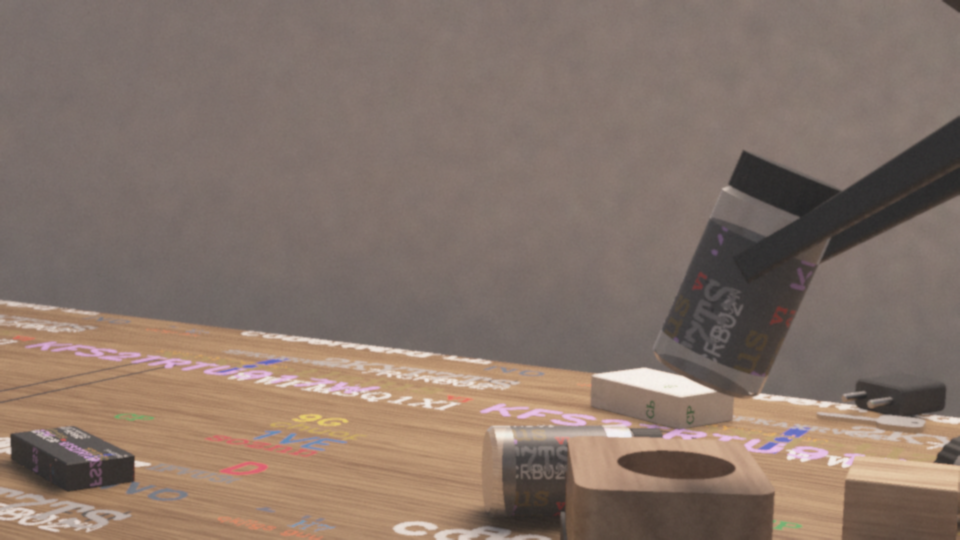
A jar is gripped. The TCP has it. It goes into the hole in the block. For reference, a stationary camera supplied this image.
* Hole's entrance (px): [676, 464]
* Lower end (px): [703, 376]
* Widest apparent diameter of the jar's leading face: 103 px
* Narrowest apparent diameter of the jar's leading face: 19 px
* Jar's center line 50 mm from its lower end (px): [766, 235]
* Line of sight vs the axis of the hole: 76 deg
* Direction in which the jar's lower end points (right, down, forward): [-0.37, 0.91, 0.18]
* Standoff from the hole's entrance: 31.3 mm
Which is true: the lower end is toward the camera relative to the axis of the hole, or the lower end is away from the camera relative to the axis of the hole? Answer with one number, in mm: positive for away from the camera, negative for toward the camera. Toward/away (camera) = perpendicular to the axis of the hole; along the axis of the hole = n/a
-5.4
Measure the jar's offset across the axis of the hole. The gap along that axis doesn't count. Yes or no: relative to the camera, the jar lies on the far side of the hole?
No
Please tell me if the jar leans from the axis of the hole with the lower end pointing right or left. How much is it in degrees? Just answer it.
Left, 21 deg
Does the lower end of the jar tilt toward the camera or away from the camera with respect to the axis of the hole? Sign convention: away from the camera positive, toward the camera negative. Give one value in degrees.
1
